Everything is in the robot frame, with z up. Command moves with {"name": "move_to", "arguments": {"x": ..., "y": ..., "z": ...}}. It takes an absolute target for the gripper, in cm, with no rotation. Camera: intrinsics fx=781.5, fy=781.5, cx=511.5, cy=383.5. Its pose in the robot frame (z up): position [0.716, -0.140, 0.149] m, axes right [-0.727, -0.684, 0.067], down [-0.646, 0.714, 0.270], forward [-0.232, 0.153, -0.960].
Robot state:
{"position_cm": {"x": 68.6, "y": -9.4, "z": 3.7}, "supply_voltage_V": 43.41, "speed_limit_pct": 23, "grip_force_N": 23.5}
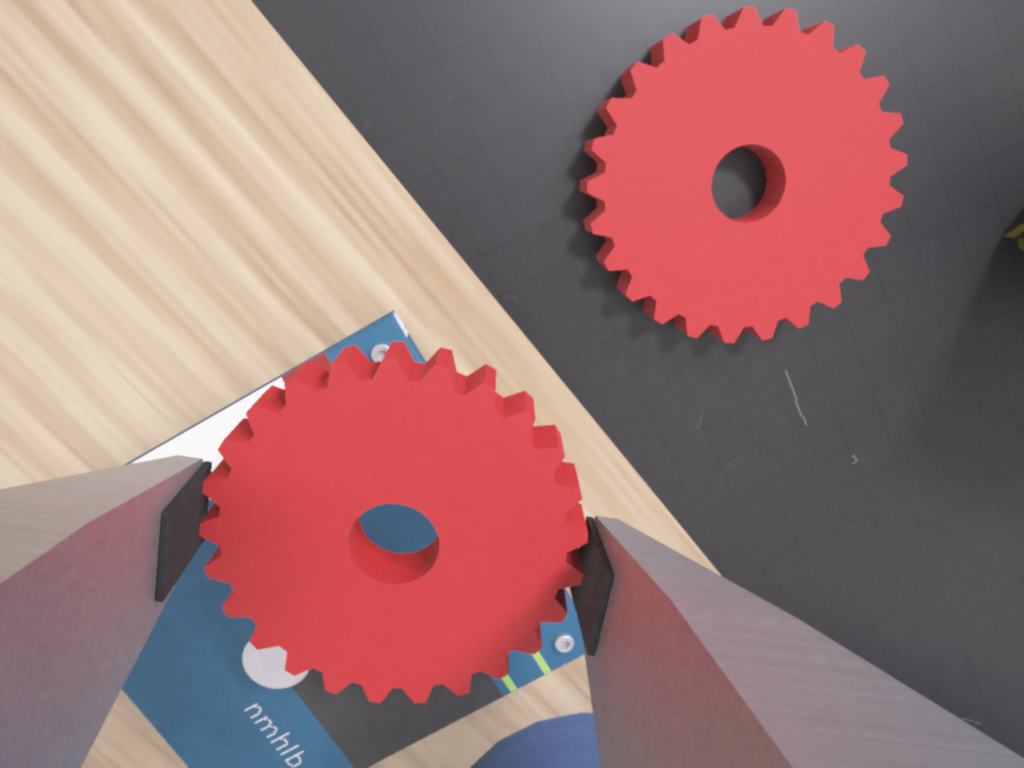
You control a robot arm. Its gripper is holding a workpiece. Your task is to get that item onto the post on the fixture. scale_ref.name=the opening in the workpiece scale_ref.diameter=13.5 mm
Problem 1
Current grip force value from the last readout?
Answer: 23.5 N
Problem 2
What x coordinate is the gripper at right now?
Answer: 68.6 cm
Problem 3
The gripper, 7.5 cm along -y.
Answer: {"name": "move_to", "arguments": {"x": 68.6, "y": -16.9, "z": 3.7}}
